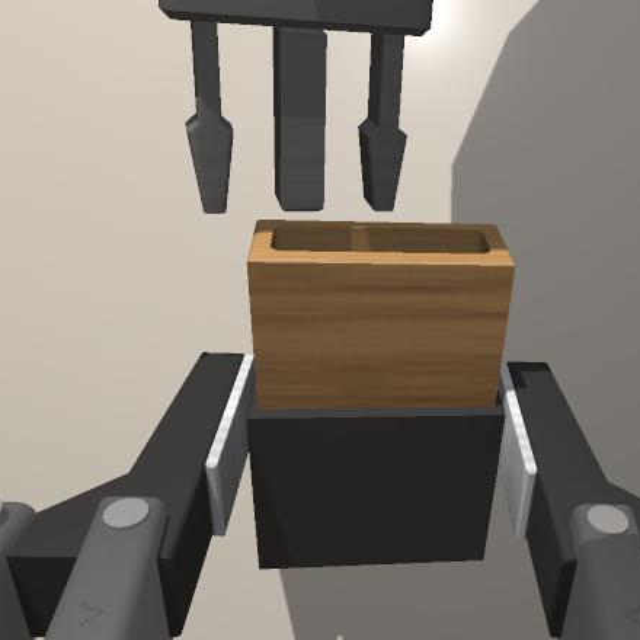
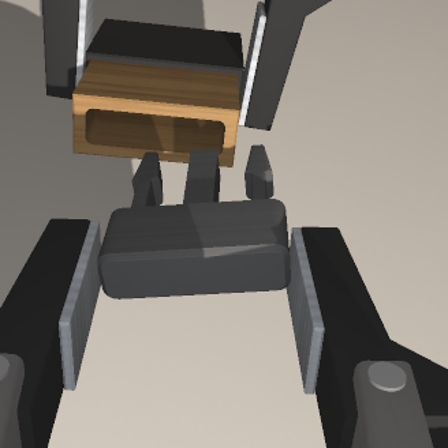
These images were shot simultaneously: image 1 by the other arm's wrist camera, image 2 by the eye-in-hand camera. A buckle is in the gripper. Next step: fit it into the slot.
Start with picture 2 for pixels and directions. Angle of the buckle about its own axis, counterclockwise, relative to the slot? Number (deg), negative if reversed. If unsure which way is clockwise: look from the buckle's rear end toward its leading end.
11

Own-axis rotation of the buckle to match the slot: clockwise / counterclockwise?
Clockwise

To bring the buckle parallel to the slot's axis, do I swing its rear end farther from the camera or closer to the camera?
Closer

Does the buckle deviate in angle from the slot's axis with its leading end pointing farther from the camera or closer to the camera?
Closer

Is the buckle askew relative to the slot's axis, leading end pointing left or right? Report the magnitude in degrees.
Right, 1 degree

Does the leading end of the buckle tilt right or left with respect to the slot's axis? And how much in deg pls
Right, 1 degree

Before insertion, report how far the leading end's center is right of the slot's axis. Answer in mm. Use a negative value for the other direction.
12

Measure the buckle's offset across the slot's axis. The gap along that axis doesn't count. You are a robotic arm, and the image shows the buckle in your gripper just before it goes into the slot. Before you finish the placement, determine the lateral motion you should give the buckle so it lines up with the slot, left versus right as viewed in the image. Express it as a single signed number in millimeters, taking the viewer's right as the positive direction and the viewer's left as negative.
-12 mm

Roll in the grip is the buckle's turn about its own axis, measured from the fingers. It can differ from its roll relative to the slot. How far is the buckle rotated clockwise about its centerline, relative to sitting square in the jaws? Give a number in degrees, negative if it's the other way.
-8

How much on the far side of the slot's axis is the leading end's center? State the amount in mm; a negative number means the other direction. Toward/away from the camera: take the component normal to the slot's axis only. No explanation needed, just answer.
4
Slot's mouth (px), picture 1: [381, 239]
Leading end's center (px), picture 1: [298, 204]
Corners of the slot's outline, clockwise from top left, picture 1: [274, 225], [482, 230], [492, 254], [269, 250]
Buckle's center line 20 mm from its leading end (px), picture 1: [299, 49]
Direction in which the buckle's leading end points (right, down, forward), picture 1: [-0.09, 0.88, 0.47]
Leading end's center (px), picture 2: [205, 162]
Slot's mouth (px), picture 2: [155, 132]
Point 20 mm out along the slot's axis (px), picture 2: [146, 175]
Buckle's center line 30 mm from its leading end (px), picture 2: [197, 245]
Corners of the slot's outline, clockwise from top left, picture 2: [85, 107], [226, 121], [222, 156], [85, 143]
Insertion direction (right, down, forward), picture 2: [-0.03, -0.51, 0.86]
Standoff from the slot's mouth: 3 mm
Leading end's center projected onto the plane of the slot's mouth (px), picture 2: [206, 156]
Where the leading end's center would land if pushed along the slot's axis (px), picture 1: [299, 225]

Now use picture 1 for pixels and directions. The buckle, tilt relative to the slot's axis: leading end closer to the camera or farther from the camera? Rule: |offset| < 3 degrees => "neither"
Closer

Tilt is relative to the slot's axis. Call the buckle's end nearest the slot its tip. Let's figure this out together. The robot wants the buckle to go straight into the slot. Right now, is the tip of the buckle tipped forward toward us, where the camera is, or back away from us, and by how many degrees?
Forward toward us, 4 degrees.
